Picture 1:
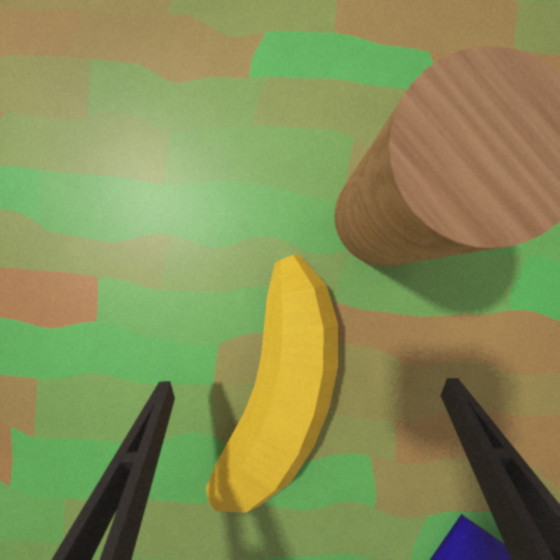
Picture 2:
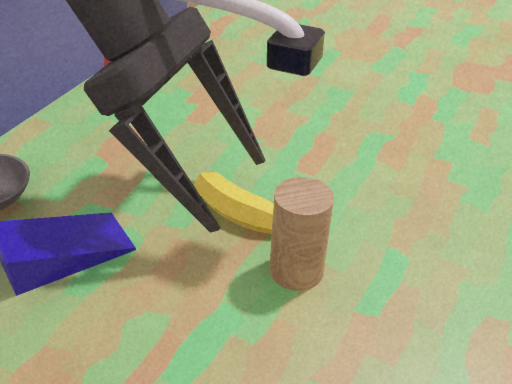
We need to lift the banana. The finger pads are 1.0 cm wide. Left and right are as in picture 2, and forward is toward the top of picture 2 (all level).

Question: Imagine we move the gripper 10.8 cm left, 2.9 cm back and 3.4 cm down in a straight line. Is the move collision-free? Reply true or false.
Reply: false
